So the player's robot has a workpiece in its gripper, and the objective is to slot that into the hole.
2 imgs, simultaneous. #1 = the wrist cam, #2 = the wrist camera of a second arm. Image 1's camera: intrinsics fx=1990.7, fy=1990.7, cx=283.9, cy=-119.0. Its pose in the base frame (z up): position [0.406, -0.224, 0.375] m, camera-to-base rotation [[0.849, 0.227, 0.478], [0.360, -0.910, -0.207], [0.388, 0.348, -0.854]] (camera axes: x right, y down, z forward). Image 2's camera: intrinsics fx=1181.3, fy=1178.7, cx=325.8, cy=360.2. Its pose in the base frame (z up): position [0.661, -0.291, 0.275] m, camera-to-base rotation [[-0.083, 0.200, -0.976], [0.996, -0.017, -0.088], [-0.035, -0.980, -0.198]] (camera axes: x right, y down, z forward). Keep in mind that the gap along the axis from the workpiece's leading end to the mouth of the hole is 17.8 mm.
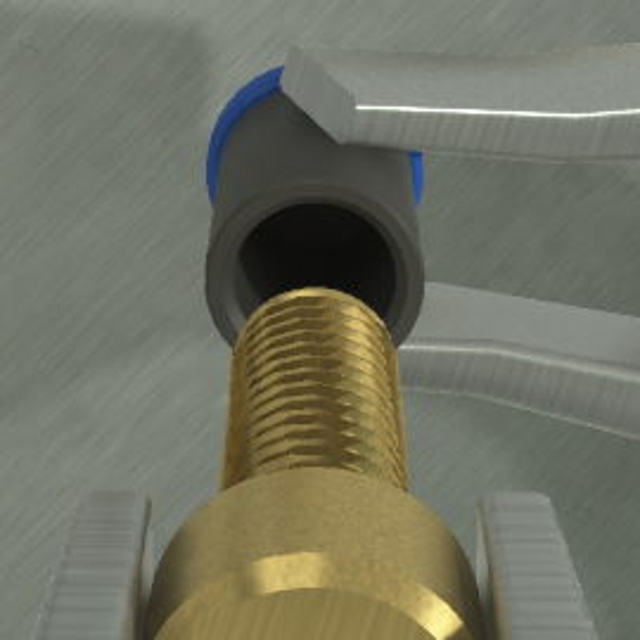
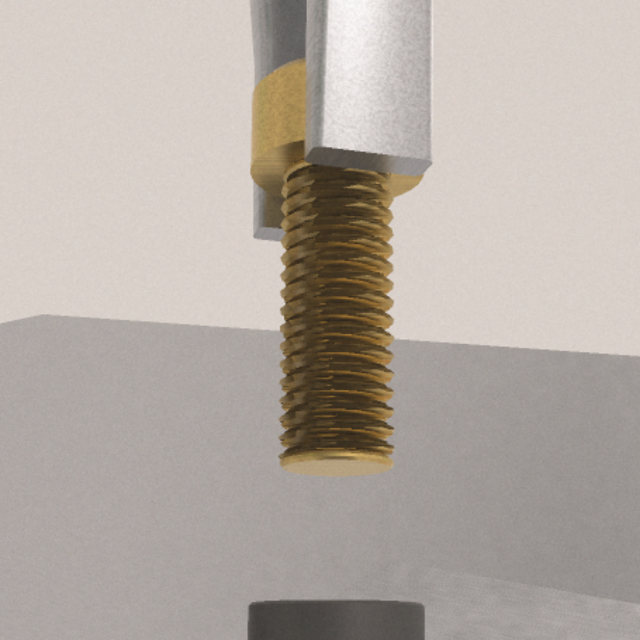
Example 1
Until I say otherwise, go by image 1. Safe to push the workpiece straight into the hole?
Yes. It's lined up and straight, so push it straight in.
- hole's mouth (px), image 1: (314, 283)
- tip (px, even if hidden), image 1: (314, 361)
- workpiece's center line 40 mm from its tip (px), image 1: (314, 600)
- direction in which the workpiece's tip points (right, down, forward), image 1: [0.01, -0.22, 0.98]
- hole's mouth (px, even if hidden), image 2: (336, 603)
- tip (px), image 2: (336, 468)
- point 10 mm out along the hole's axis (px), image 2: (336, 526)
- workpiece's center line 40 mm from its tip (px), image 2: (337, 189)
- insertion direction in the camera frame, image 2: [0.00, 0.97, -0.24]
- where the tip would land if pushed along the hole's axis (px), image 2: (336, 603)
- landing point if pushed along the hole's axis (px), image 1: (314, 283)
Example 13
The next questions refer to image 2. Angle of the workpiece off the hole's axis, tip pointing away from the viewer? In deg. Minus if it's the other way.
0
